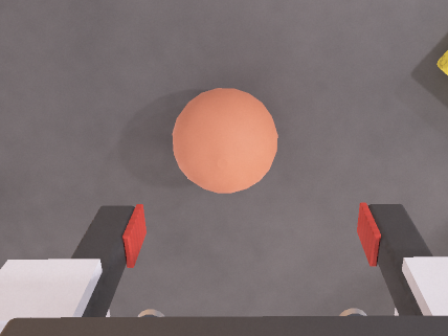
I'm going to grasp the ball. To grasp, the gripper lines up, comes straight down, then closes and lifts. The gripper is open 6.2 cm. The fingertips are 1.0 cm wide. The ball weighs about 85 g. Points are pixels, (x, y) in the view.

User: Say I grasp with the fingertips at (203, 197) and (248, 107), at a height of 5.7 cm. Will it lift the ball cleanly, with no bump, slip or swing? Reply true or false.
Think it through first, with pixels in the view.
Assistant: Way in: clear.
The fingers overlap it by 0.8 cm from their tips.
They meet a corner or a slope.
That's too steep for friction to hold.
Answer: false
